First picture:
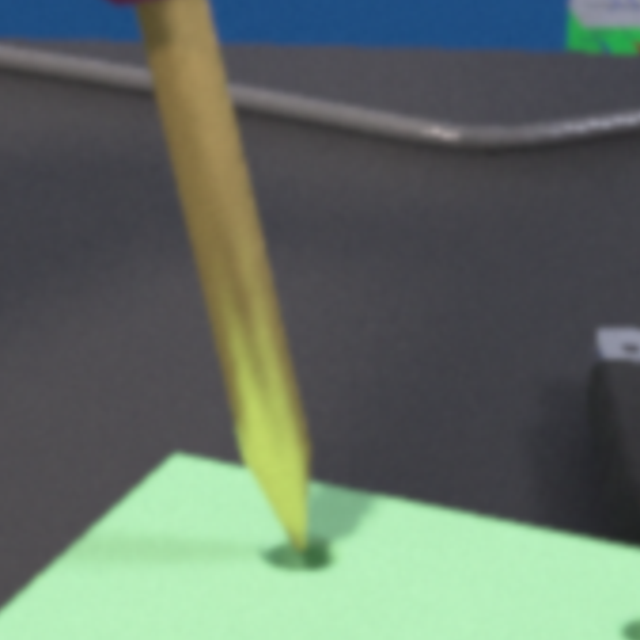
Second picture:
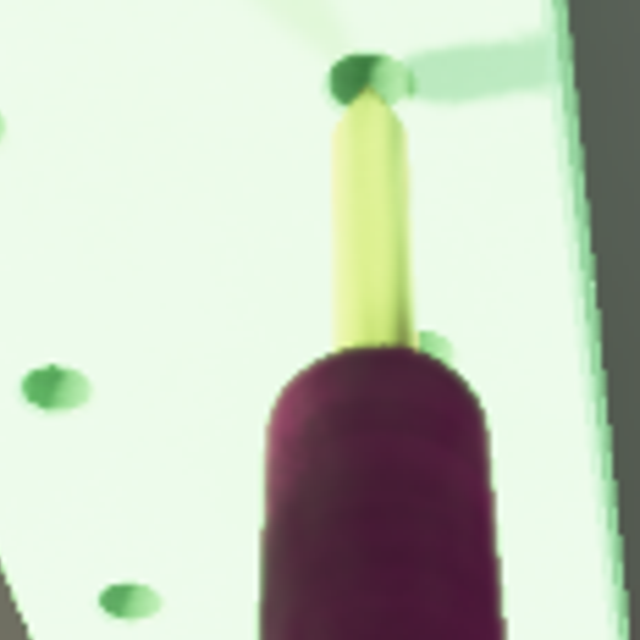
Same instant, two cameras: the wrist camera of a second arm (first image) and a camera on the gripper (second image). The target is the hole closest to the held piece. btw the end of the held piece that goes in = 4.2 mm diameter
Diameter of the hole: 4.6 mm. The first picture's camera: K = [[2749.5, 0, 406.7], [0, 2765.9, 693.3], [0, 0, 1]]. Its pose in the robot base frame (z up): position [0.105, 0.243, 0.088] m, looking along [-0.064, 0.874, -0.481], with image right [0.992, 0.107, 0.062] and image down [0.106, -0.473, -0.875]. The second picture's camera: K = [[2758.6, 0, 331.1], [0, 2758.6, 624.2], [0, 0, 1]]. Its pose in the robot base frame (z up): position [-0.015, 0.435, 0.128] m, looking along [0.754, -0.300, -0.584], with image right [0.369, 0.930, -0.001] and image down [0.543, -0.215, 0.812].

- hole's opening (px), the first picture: (299, 552)
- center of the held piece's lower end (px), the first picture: (299, 548)
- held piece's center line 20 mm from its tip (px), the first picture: (225, 235)
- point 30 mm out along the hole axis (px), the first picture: (322, 78)
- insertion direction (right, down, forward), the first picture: [-0.06, 0.87, 0.48]
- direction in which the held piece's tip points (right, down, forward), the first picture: [0.21, 0.92, 0.34]
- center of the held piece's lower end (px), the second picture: (368, 89)
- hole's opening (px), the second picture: (368, 86)
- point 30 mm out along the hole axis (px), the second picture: (372, 506)
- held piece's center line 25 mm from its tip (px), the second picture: (374, 314)
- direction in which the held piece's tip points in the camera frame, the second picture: [0.00, -0.60, 0.80]
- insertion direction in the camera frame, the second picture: [0.00, -0.81, 0.58]
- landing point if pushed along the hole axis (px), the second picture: (368, 86)
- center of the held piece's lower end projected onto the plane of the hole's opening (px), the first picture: (299, 552)
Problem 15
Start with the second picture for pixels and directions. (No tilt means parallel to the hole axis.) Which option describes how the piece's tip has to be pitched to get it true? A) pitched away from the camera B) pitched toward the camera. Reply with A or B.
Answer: B
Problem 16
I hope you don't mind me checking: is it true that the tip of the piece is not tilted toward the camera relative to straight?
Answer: Yes
